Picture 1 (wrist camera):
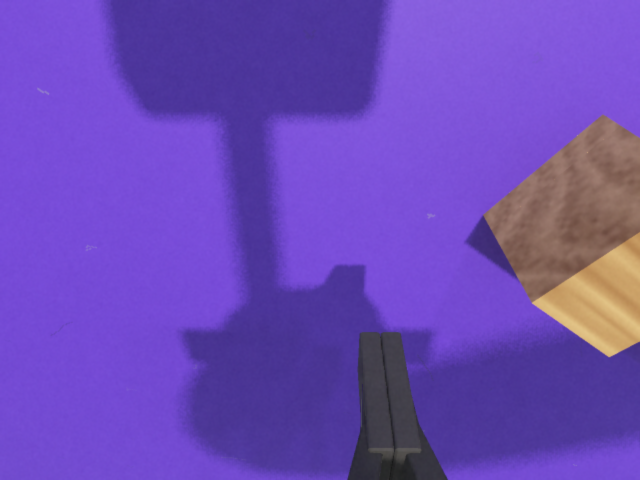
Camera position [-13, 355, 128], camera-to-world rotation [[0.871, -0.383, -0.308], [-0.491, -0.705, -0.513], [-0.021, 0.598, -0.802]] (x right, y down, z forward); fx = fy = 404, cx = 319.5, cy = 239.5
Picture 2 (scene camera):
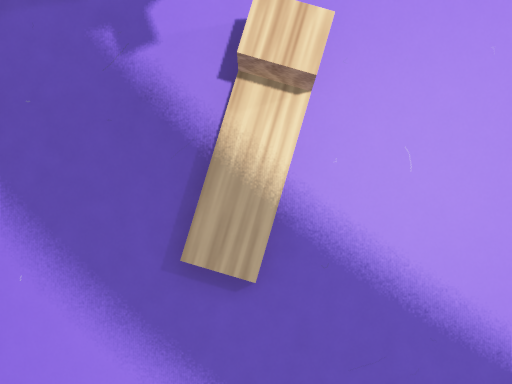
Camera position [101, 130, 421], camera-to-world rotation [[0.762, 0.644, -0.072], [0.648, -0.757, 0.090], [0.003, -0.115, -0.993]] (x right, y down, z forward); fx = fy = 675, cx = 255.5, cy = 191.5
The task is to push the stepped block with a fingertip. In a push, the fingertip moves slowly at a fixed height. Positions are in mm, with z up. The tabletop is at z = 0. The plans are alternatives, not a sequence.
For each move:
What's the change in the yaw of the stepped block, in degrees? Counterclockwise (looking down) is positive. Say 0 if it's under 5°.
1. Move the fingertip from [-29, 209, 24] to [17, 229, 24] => -12
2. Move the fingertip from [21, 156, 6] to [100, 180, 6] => 45
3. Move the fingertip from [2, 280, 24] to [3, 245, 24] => 12
